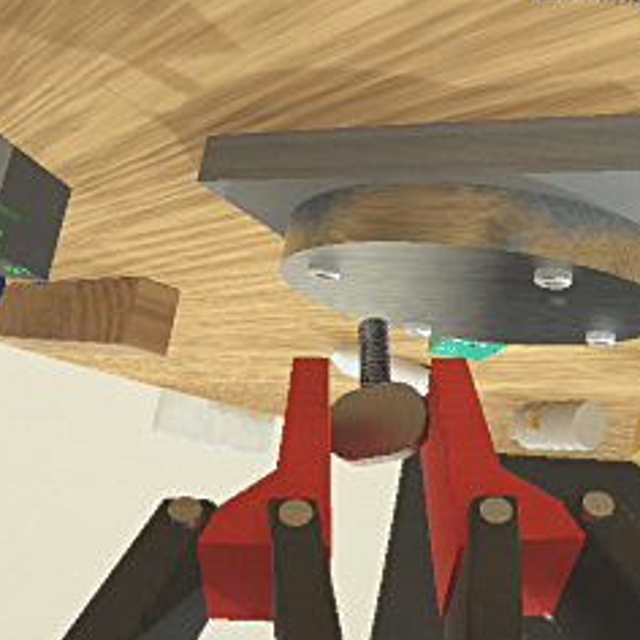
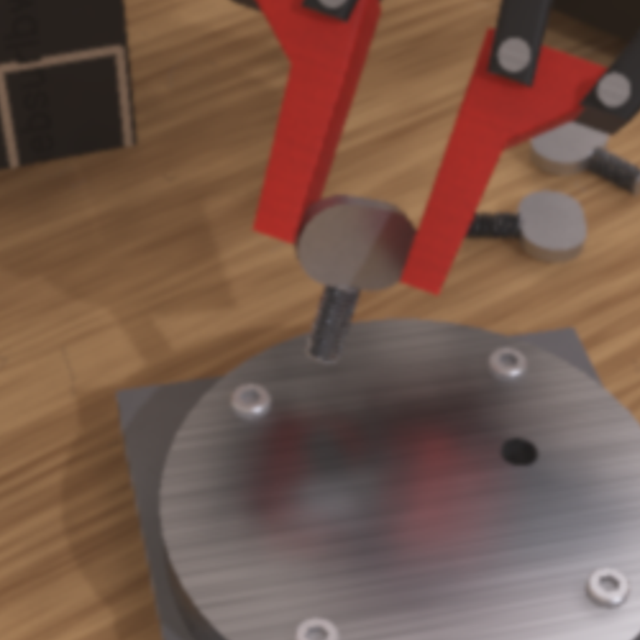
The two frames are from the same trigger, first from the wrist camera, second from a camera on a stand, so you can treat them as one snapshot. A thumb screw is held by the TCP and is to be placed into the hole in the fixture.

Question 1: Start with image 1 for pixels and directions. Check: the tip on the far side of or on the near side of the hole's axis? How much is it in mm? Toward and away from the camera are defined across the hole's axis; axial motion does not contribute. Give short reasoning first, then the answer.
Image 1: tip at (373, 324), hole at (555, 300)
Image 2: tip at (322, 355), hole at (519, 452)
Let g be the gap along the axis, d the offset away from image 1's camera, and s the offset to the right in image 1
s ≈ -34.0 mm
In image 1 it looks 7.8 mm out along the axis: 0.97 g + 0.24 d + 0.02 s = 7.8
In image 2 it looks 9.4 mm out along the axis: 0.69 g - 0.72 d + 0.08 s = 9.4
Solving: g = 10.4 mm, d = -6.8 mm
Final answer: near side, 6.8 mm
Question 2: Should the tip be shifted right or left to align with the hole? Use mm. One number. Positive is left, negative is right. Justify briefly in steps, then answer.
Tip at (373, 324), hole at (555, 300)
Gap along the axis ≈ 10.5 mm
Pushed straight in, it lands at (382, 270)
Its miss has a component of 175.7 px left
Scale that way ≈ 5.17 px/mm
Offset = 175.7 / 5.17 = 34.0 mm
Final answer: -34.0
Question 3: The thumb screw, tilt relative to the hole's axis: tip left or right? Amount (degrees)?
left, 12°
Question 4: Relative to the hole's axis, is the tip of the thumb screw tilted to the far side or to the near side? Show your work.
If it were straight, the thumb screw would be seen about 79° from end-on
It's seen about 61° from end-on
Its rear end leans 79 - 61 = 18° to the near side, so its tip points to the far side
Final answer: far side
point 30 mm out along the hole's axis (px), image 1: (536, 453)
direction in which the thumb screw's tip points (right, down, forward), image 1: [0.02, -0.78, 0.62]
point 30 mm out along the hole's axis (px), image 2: (547, 314)
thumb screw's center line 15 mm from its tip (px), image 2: (347, 272)
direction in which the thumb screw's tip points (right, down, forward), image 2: [-0.28, 0.79, 0.55]
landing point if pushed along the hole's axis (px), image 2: (320, 400)
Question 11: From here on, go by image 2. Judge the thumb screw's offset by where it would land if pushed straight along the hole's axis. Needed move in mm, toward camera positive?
6.6 mm
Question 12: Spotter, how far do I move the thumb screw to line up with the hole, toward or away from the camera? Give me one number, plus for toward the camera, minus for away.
+6.6 mm
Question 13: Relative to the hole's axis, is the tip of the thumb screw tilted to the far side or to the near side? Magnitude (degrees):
near side, 18°
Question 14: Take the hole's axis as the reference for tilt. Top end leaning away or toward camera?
away
